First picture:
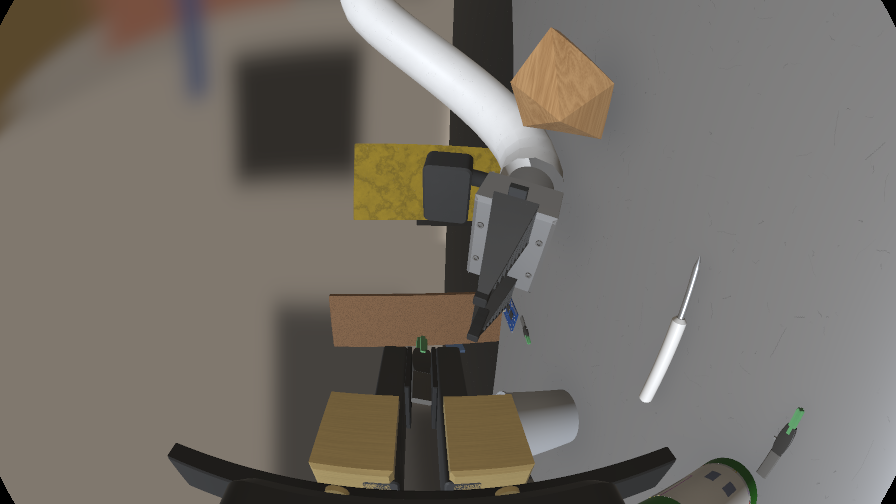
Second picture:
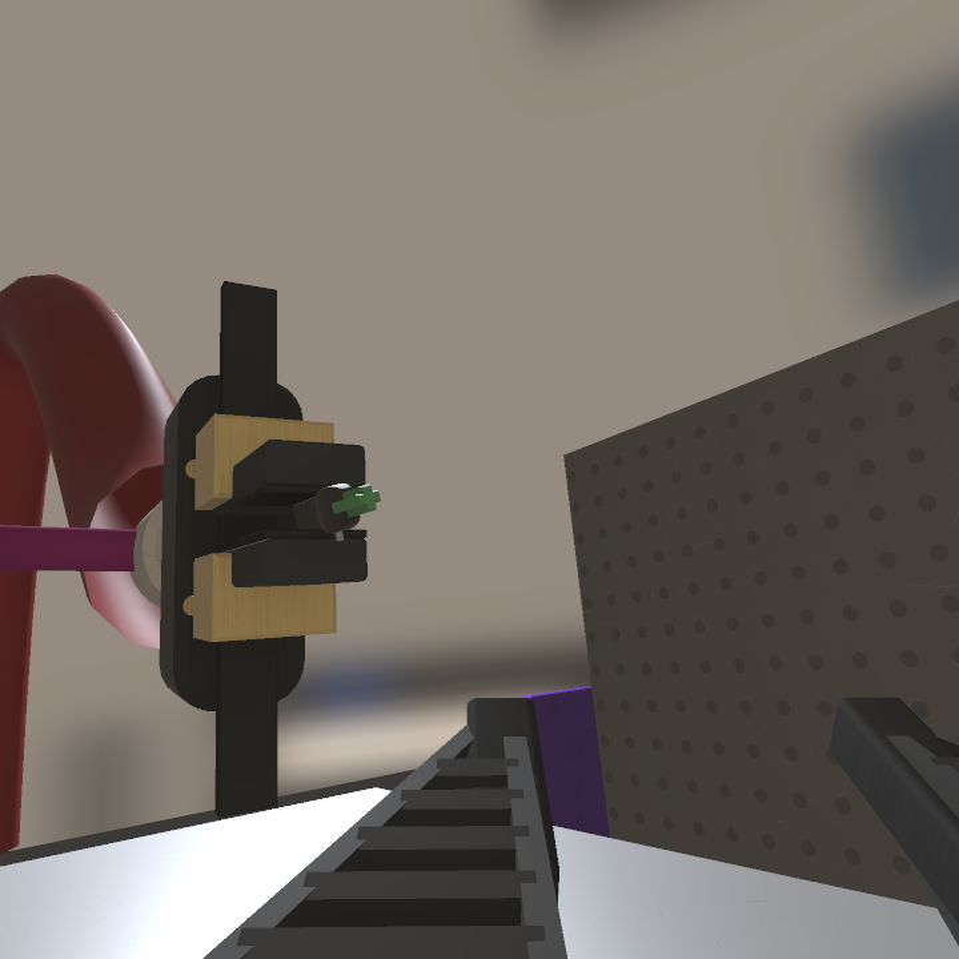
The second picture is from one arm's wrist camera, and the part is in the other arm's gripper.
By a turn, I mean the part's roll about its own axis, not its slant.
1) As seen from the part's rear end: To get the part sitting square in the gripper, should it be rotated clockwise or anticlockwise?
anticlockwise
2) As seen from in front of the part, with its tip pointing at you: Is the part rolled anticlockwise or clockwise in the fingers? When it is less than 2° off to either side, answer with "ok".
anticlockwise
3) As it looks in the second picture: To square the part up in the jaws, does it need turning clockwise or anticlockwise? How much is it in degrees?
clockwise, 14°
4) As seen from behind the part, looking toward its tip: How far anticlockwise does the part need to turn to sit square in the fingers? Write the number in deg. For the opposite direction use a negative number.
14
